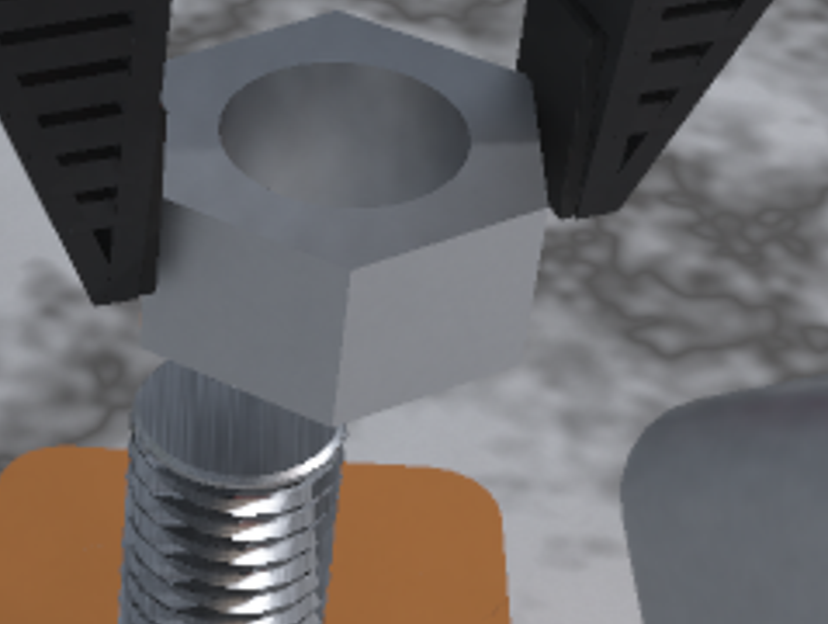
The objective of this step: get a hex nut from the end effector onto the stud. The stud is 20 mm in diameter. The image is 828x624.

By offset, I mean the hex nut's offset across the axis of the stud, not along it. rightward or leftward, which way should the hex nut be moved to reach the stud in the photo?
leftward
